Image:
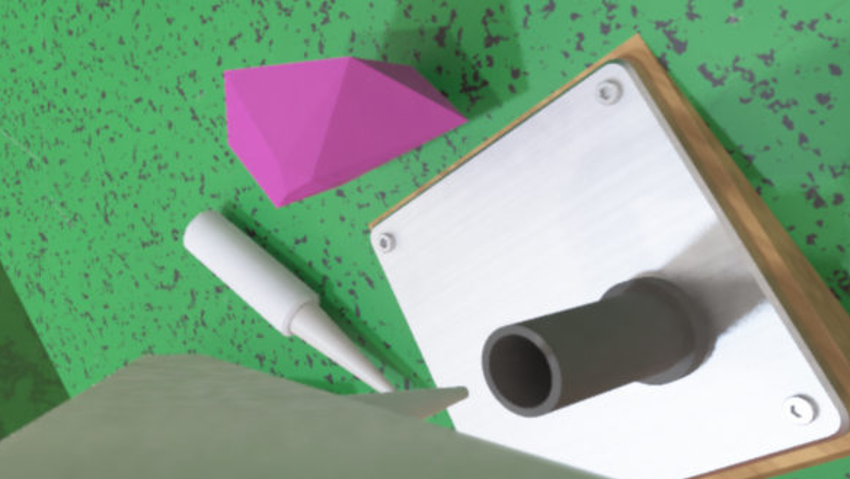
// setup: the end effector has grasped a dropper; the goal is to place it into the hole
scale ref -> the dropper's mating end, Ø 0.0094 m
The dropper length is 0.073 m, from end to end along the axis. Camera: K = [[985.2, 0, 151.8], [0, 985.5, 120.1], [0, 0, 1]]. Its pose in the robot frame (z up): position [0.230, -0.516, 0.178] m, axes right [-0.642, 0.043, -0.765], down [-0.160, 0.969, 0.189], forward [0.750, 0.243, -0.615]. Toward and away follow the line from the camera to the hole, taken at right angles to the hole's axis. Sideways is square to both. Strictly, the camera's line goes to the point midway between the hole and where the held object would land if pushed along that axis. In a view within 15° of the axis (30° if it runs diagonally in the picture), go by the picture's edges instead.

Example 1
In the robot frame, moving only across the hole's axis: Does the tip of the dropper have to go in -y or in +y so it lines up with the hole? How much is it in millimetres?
-y, 1.0 mm

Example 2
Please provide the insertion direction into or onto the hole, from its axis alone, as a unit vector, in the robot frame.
[-0.10, 0.12, -0.99]

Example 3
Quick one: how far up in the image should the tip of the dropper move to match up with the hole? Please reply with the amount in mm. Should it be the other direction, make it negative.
+0.5

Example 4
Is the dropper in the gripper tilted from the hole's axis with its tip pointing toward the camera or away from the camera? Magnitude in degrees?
away, 2°

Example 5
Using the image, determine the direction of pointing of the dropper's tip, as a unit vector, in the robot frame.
[-0.09, 0.16, -0.98]

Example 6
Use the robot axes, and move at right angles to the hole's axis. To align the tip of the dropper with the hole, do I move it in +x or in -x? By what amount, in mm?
-x, 0.5 mm

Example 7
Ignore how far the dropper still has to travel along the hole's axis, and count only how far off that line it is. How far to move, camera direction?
1.0 mm toward the camera.

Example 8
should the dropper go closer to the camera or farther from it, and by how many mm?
closer to the camera, 1.0 mm

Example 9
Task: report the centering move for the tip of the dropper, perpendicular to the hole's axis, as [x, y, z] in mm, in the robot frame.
[-0.5, -1.0, -0.1]
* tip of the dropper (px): (464, 392)
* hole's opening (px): (519, 371)
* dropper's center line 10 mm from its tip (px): (418, 404)
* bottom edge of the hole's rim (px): (534, 407)
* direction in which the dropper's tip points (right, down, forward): [0.82, -0.02, 0.57]
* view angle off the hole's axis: 39°
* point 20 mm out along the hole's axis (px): (431, 398)

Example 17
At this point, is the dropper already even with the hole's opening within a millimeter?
no
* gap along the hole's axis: 12.2 mm
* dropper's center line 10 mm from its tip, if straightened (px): (417, 406)
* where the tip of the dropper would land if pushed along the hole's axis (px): (516, 375)
